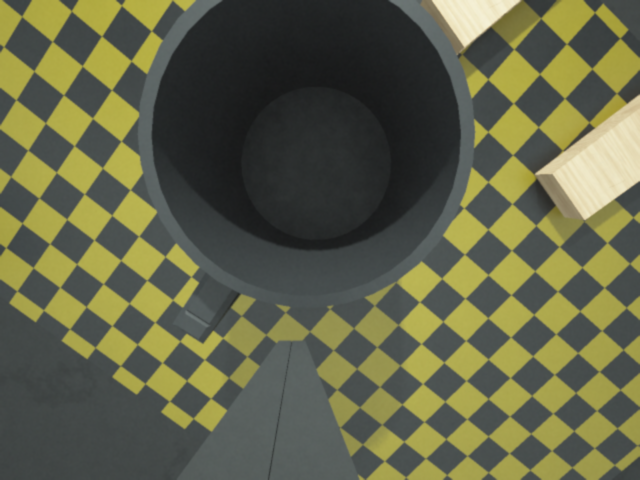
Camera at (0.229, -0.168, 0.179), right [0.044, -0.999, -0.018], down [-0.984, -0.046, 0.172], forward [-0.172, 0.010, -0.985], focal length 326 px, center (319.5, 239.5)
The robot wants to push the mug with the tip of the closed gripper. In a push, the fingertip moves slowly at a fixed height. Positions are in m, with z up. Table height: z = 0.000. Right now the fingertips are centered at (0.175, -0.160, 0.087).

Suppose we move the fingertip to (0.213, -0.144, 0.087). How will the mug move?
It slides, and turns clockwise by about 15° (seen from above).

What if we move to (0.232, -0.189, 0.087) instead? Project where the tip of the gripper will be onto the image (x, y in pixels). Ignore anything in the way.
(404, 175)

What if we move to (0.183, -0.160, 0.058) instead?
(301, 300)
